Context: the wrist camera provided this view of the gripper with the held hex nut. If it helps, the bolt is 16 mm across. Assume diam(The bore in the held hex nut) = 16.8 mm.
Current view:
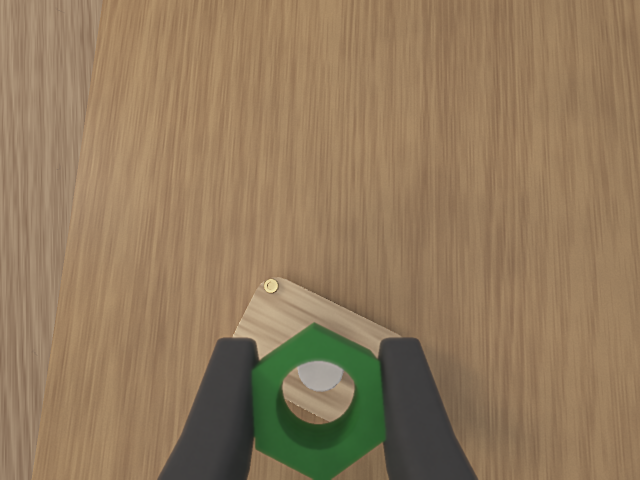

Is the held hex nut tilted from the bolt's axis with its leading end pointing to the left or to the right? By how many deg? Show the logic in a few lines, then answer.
Leading end at [318, 386]
10 mm back along its center line: [318, 399]
If it were straight, that would be at [317, 397]
The difference has a component of 1.0 px to the right
At about 4.82 px/mm, that's 1.0 / 4.82 = 0.2 mm
Its rear end leans asin(0.2 / 10) = 1° that way, so its leading end points to the left
Answer: Left, 1°
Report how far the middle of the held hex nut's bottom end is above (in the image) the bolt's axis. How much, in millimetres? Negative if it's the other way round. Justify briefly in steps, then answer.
Leading end at [318, 386], bolt at [320, 367]
Gap along the axis ≈ 37.1 mm
Pushed straight on, it lands at [321, 360]
Its miss has a component of 7.5 px toward the top of the picture
Scale that way ≈ 3.13 px/mm
Offset = 7.5 / 3.13 = 2.4 mm
Answer: 2.4
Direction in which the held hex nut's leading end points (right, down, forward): [0.00, 0.12, 0.99]
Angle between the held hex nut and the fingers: 44°
